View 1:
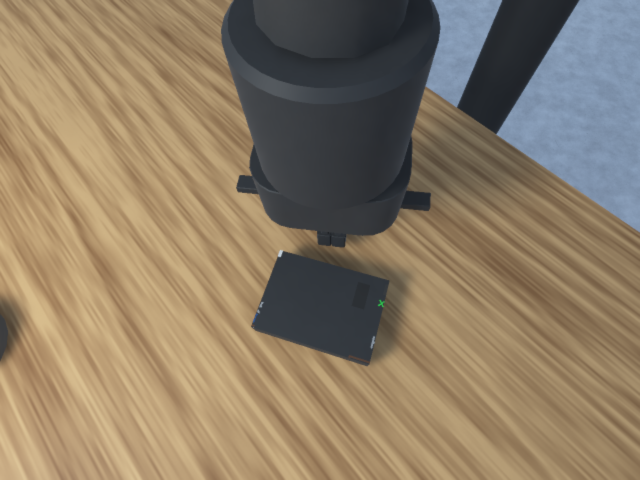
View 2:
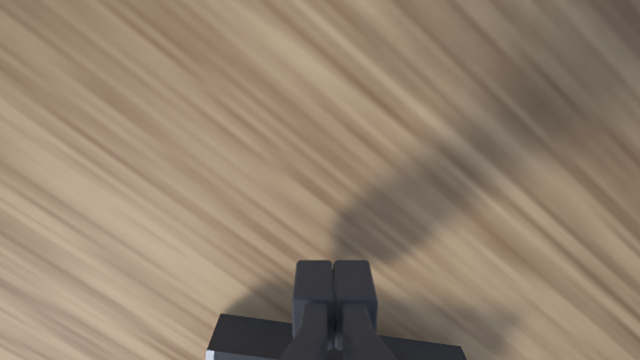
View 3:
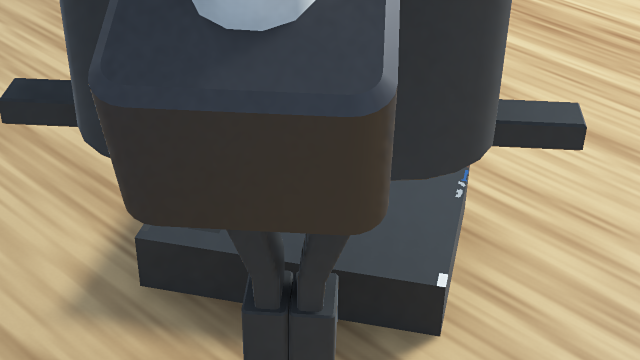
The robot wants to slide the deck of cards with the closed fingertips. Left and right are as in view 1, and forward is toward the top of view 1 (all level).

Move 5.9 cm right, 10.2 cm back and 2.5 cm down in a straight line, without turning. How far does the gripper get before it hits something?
About 2.2 cm
